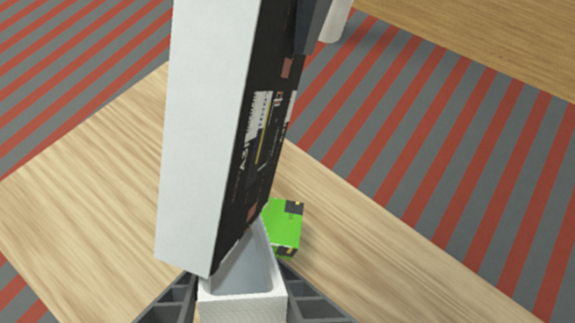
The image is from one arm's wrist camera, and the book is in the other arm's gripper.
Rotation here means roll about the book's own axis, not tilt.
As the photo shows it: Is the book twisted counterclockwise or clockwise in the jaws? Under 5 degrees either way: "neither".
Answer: counterclockwise
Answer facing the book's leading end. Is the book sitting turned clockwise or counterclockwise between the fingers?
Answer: clockwise
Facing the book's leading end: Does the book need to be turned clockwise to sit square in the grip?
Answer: no
